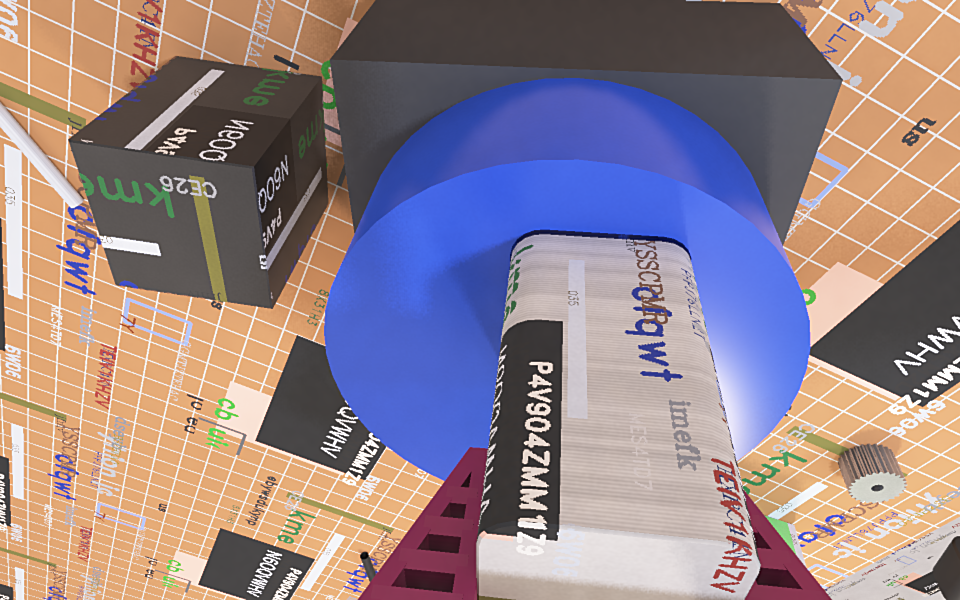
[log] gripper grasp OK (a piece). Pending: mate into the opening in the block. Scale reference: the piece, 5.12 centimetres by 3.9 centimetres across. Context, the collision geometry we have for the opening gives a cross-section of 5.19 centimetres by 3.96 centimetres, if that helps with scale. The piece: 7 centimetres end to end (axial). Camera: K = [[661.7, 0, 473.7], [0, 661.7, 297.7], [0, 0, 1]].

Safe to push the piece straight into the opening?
Yes. It's lined up and straight, so slide it straight in.

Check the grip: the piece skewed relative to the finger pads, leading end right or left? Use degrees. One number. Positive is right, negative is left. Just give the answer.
0
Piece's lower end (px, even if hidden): [590, 326]
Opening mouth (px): [590, 323]
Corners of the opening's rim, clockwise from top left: [511, 227], [697, 238], [655, 402], [504, 389]
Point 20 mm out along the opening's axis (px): [592, 384]
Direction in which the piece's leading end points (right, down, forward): [0.11, -0.64, 0.76]
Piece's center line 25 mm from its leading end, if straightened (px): [593, 406]
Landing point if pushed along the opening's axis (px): [590, 322]
